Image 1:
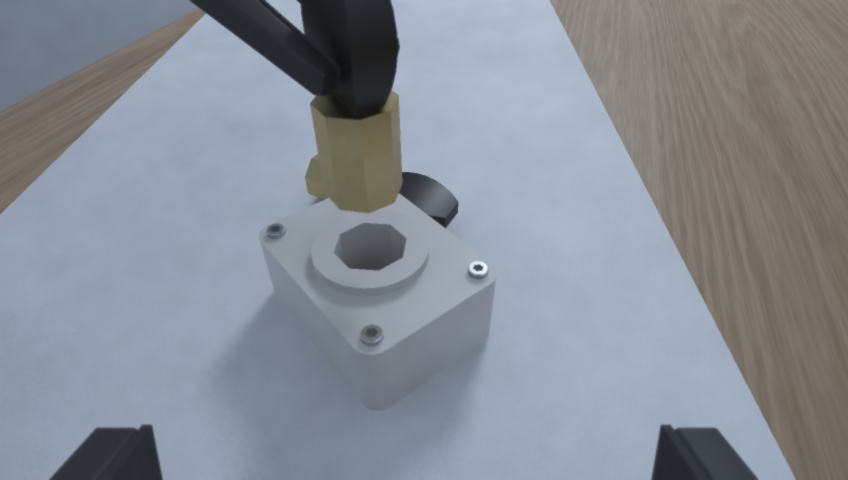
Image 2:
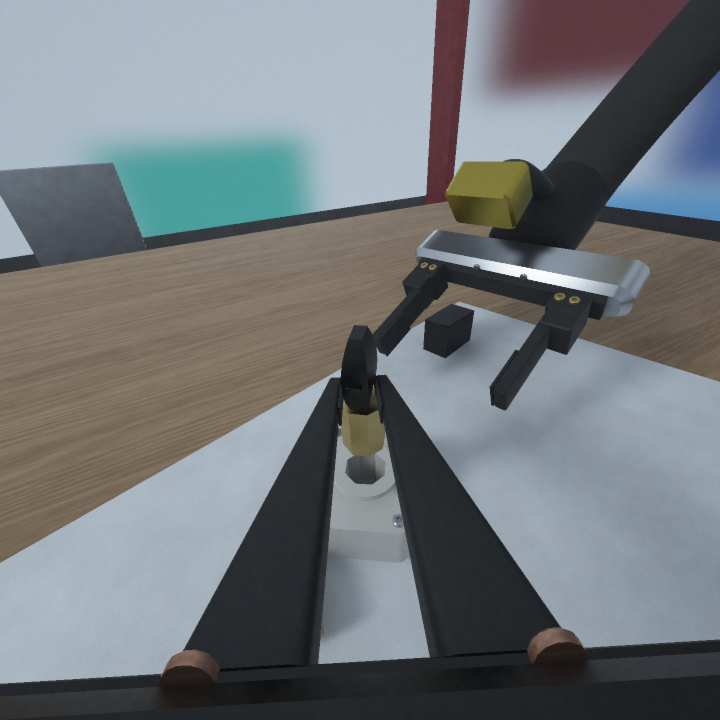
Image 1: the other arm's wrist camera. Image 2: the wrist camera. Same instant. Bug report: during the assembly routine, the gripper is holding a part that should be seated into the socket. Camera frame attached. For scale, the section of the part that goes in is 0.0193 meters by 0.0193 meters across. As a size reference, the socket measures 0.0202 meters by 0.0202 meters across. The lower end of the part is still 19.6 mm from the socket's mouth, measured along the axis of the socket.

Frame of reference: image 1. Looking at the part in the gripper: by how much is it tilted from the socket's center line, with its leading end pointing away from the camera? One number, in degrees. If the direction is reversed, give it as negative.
0

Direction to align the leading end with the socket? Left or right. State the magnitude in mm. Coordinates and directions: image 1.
0.3 mm right

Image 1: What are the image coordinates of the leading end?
[364, 191]

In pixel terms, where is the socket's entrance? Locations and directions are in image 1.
[370, 245]

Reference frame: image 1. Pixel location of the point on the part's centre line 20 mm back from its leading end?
[357, 123]

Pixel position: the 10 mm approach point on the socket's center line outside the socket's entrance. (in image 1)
[367, 218]

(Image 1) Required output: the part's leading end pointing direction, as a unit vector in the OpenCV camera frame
[0.01, 0.75, 0.66]

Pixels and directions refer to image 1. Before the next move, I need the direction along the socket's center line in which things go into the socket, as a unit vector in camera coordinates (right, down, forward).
[0.01, 0.75, 0.66]

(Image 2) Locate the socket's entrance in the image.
[365, 467]

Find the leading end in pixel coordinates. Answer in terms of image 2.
[364, 441]

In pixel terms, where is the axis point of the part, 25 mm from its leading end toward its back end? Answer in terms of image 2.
[362, 402]

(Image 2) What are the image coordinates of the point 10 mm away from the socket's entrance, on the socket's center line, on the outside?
[364, 454]

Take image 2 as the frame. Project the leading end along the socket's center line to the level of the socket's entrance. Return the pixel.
[365, 467]

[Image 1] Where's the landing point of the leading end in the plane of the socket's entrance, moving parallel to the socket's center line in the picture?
[369, 245]
